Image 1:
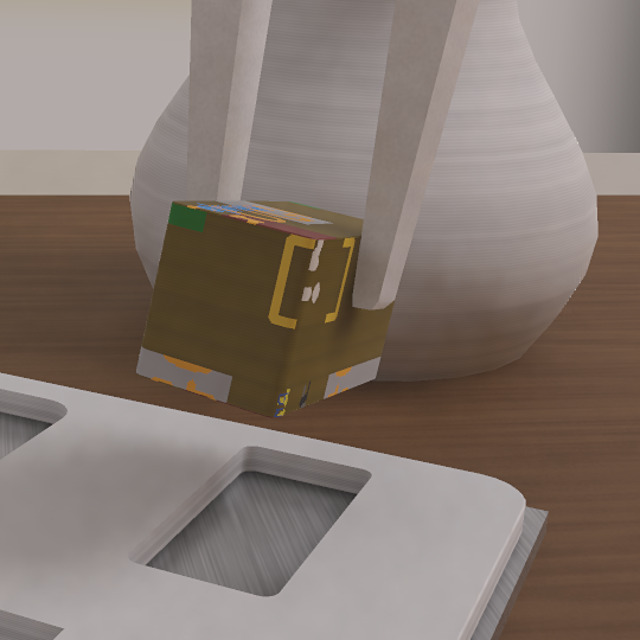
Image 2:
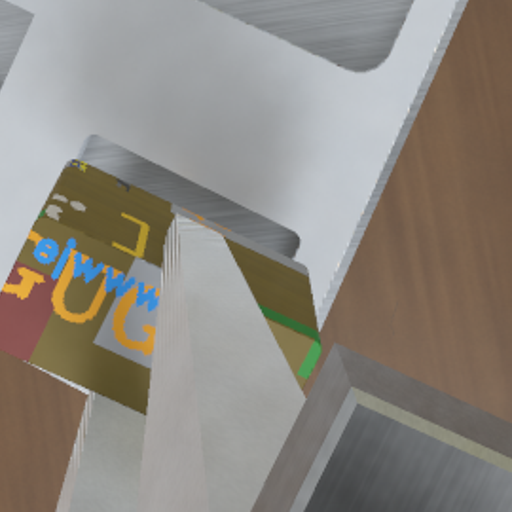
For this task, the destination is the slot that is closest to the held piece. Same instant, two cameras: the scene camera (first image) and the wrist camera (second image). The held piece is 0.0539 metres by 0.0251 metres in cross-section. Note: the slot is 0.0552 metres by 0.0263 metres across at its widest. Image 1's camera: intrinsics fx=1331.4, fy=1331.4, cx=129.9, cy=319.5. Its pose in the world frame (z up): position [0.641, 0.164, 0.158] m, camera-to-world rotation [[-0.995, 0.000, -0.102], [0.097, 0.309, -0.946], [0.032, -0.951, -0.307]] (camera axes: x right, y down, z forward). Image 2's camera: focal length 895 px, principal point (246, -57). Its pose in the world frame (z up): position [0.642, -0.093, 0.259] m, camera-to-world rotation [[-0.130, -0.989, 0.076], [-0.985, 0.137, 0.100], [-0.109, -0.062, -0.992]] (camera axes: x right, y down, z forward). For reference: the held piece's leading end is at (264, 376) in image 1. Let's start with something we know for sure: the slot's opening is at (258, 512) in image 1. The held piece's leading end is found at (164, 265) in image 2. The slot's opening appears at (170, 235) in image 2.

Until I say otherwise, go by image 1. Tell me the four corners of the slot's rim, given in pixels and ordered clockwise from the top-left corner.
(121, 559), (246, 443), (375, 471), (273, 599)
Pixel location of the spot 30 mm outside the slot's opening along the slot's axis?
(269, 352)
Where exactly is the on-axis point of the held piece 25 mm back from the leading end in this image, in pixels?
(296, 236)
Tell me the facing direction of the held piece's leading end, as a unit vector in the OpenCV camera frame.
[-0.20, 0.96, 0.19]
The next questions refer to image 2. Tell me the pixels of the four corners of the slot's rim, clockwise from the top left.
(88, 130), (304, 236), (256, 343), (41, 233)
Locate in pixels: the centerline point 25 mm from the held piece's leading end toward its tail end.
(153, 332)
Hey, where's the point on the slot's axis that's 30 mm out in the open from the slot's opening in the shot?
(141, 275)
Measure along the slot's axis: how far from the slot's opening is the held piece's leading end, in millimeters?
24.4 mm
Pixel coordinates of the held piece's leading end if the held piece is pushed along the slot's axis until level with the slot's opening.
(186, 234)
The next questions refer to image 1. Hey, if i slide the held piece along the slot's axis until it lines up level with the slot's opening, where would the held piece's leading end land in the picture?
(256, 503)
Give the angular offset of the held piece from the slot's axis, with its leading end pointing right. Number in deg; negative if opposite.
-9
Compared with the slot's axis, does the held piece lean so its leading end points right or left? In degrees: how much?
left, 9°
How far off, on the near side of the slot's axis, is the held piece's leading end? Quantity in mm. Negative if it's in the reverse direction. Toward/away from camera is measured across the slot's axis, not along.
-3.5
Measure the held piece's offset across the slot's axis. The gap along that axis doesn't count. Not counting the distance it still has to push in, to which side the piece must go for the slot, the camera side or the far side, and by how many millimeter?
To the camera side, 3.5 mm.
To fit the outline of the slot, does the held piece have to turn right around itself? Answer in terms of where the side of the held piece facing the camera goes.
yes
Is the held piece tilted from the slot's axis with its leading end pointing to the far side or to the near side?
near side
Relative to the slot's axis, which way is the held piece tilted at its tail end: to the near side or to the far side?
far side
